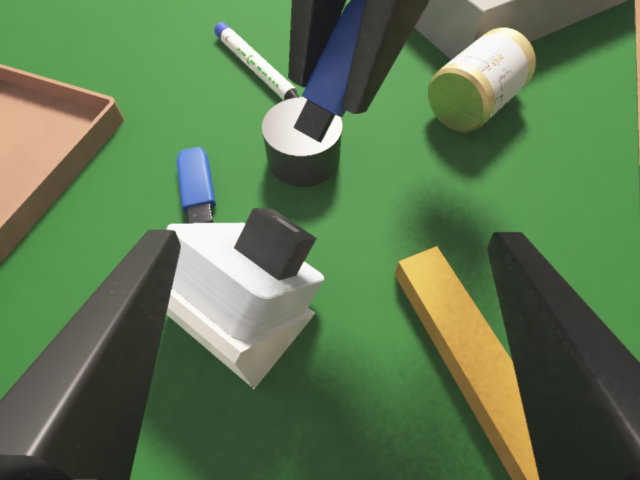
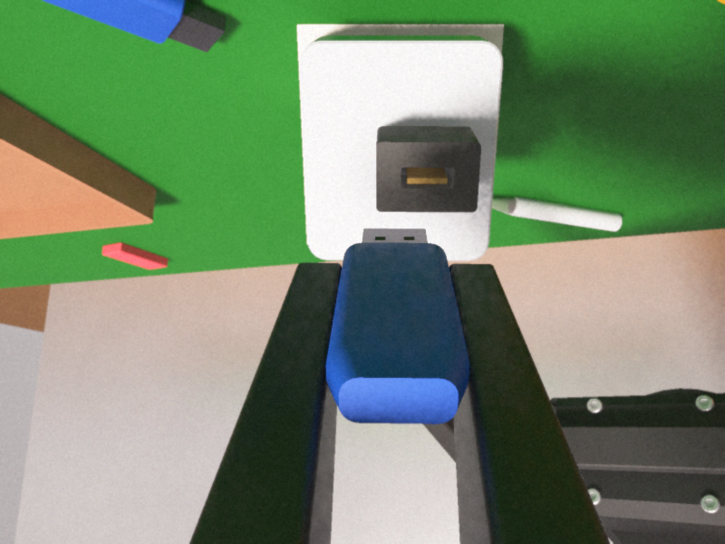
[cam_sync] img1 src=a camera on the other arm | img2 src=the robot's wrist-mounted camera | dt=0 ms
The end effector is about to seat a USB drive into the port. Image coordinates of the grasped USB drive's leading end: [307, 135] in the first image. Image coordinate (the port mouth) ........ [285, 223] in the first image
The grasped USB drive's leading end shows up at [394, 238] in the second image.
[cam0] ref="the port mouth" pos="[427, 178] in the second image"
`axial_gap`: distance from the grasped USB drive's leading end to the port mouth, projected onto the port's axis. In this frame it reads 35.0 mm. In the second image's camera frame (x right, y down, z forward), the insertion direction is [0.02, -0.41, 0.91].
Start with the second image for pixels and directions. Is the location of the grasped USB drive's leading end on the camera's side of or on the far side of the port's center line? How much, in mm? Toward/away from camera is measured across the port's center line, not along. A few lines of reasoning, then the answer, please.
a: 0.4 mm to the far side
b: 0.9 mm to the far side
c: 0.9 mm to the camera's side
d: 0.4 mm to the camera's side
The second image: tip at [394, 238], port at [427, 178]
The first image: tip at [307, 135], port at [285, 223]
Let g be the gap along the axis, d the offset away from the second image's camera, and s the offset to the right in the second image
s ≈ -8.5 mm
In the second image it looks 9.9 mm out along the axis: 0.28 g + 0.96 d + 0.09 s = 9.9
In the first image it looks 34.3 mm out along the axis: 0.97 g - 0.23 d - 0.07 s = 34.3
Solving: g = 35.0 mm, d = 0.9 mm
Answer: b
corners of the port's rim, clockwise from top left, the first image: [270, 215], [276, 215], [300, 231], [294, 231]
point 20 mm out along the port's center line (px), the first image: [308, 180]
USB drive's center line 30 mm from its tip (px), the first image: [344, 62]
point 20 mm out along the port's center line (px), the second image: [432, 204]
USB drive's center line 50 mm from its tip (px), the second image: [397, 386]
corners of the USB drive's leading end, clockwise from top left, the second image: [362, 227], [425, 227], [425, 249], [363, 249]
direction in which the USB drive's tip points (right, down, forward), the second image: [0.02, -0.41, 0.91]
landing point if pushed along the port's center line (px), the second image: [393, 186]
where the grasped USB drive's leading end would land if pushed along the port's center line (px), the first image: [267, 213]
